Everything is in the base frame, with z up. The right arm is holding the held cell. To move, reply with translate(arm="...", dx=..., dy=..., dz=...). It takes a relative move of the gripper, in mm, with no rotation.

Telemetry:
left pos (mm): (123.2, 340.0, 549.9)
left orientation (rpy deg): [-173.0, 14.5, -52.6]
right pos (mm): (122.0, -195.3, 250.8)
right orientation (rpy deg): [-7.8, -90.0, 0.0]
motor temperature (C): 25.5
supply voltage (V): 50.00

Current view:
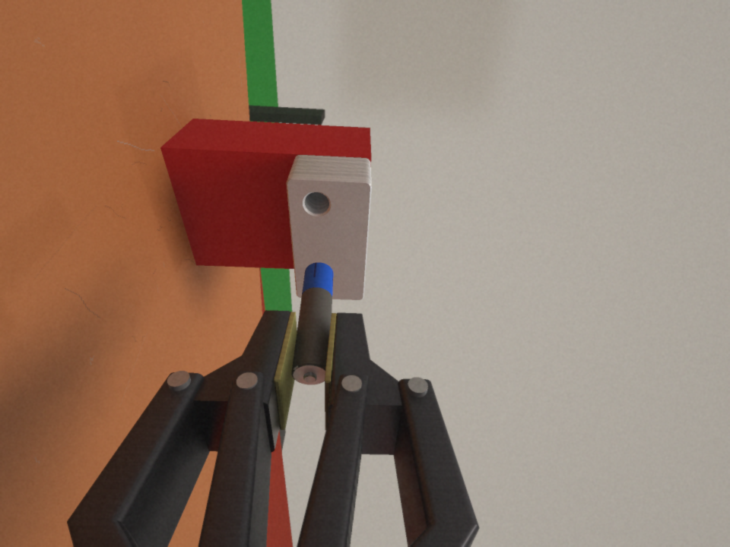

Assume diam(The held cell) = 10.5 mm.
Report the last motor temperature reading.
25.5 C

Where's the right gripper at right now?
(122.0, -195.3, 250.8)
